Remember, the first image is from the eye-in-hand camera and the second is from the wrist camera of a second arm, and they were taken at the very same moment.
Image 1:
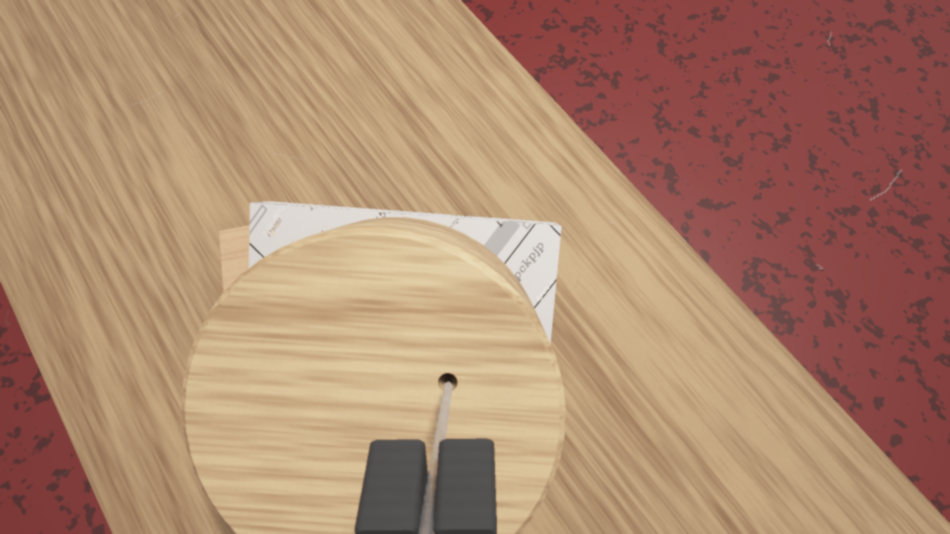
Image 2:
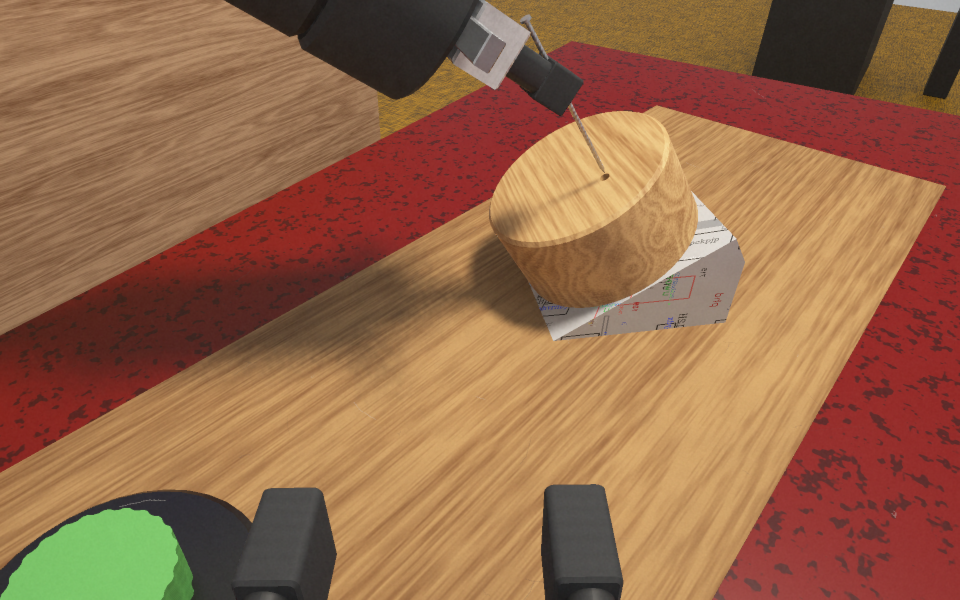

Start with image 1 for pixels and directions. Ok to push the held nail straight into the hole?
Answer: Yes. It's lined up and straight, so guide it straight in.
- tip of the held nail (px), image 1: (448, 382)
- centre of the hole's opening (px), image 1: (447, 382)
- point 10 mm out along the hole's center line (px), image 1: (445, 397)
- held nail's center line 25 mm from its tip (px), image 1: (441, 426)
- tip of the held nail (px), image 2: (604, 172)
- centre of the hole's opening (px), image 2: (604, 177)
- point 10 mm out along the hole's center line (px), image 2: (596, 160)
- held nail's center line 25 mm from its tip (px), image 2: (581, 128)
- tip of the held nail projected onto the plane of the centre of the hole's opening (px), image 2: (606, 176)
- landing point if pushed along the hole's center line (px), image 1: (449, 379)
